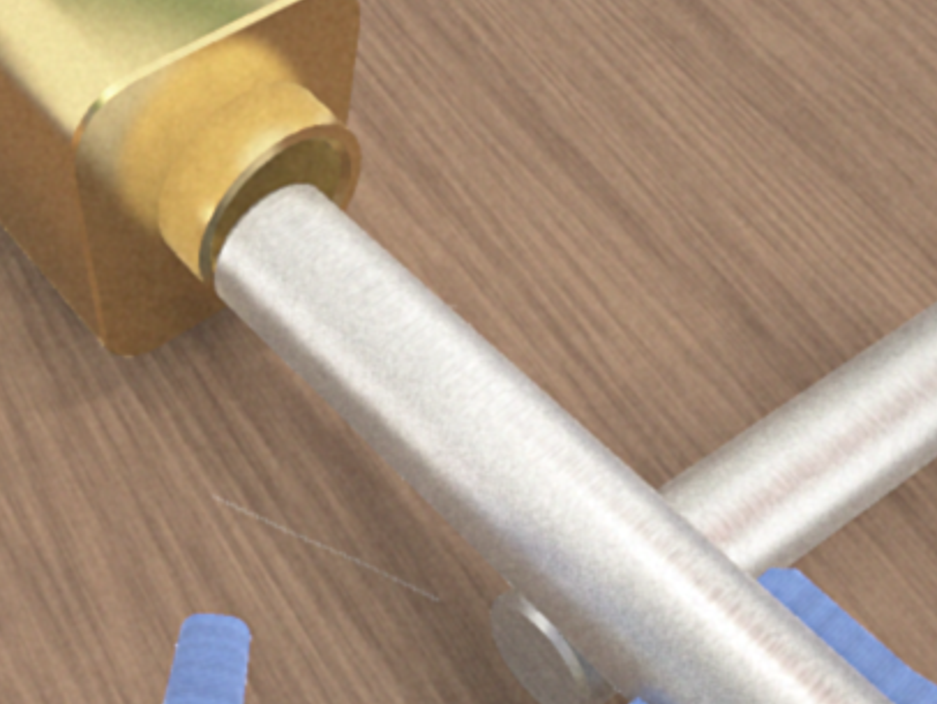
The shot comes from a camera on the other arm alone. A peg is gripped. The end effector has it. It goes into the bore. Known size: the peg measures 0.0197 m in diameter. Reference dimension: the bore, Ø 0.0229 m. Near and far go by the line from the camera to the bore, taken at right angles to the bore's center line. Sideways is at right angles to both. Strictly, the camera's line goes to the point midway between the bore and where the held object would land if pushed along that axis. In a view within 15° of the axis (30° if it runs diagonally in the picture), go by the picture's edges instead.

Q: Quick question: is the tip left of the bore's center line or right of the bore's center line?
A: Left
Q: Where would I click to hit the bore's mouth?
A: (282, 215)
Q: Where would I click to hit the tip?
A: (265, 241)
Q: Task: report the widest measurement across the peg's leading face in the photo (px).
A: 129
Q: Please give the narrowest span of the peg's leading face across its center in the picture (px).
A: 64
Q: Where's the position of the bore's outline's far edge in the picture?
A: (308, 244)
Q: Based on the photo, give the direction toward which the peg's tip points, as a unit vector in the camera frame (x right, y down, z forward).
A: [-0.65, -0.69, 0.32]
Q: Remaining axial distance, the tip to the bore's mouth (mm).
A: 1.7 mm
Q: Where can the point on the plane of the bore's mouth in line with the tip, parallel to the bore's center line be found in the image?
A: (258, 233)
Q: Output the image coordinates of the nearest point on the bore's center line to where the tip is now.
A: (289, 222)
